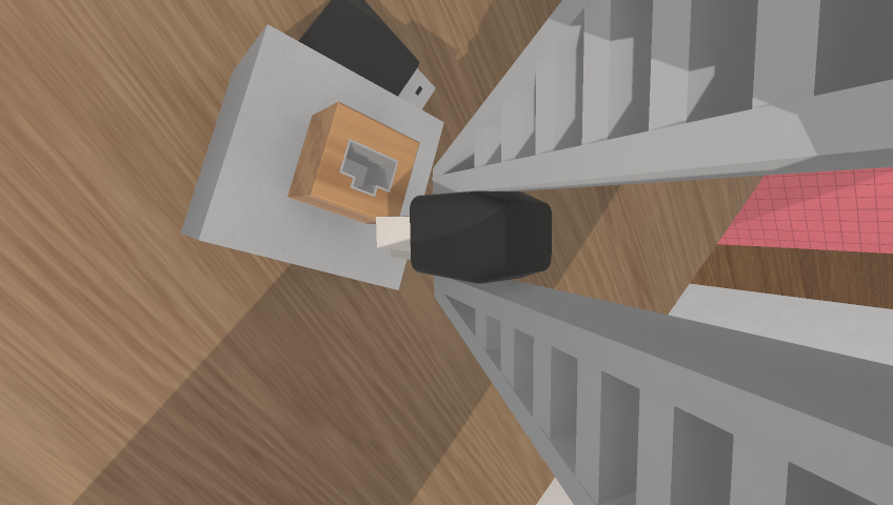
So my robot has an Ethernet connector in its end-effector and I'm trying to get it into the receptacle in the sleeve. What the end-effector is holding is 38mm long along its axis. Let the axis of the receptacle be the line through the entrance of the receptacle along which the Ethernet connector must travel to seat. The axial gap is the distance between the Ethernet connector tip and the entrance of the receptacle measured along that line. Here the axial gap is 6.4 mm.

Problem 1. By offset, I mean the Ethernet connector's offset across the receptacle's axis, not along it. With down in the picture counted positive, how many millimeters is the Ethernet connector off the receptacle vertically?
14.6 mm
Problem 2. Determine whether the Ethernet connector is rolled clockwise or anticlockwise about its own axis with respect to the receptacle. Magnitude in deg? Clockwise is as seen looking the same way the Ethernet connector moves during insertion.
19° anticlockwise
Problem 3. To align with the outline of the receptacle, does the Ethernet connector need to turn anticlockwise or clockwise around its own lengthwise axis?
clockwise
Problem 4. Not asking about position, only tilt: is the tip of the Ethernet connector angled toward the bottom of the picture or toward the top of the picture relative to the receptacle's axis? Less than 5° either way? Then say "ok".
ok
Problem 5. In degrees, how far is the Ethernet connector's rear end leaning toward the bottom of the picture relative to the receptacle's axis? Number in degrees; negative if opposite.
0
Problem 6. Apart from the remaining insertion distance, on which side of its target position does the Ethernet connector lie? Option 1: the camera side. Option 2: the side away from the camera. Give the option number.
2
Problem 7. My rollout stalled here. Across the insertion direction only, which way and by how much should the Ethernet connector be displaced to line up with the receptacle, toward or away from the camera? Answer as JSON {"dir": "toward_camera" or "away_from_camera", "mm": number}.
{"dir": "toward_camera", "mm": 2.8}
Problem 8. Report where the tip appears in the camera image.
(399, 231)
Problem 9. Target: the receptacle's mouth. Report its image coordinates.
(370, 166)
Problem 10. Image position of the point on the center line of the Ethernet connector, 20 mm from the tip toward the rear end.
(454, 234)
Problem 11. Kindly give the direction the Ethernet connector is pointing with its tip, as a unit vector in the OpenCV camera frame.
[-0.59, -0.07, 0.80]
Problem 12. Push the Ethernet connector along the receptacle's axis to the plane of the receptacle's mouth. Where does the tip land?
(385, 230)
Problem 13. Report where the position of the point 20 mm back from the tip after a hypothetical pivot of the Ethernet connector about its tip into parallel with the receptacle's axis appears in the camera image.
(453, 235)
